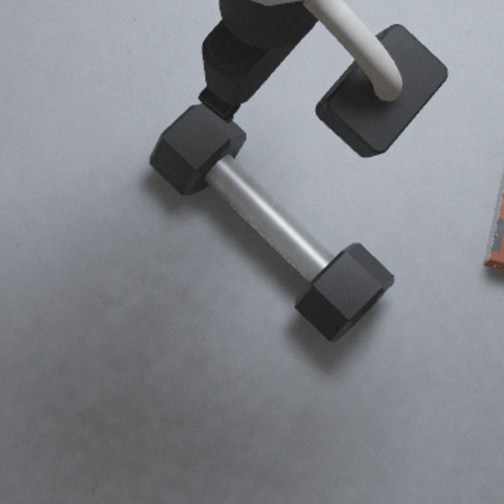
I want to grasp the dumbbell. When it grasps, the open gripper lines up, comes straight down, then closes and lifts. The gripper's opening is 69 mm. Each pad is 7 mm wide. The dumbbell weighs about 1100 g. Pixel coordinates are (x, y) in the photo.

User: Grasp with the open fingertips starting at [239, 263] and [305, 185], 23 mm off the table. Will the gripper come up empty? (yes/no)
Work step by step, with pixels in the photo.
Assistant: Way in: clear.
The fingers overlap it by 15 mm from their tips.
Width at the pads: 23 mm
Once gripped, the pads press on it about 5° from head-on.
Weight: about 1100 g
Center of mass: [270, 219], 3 mm horizontally from the middle of where it's gripped
The pads can hold that.
Answer: no
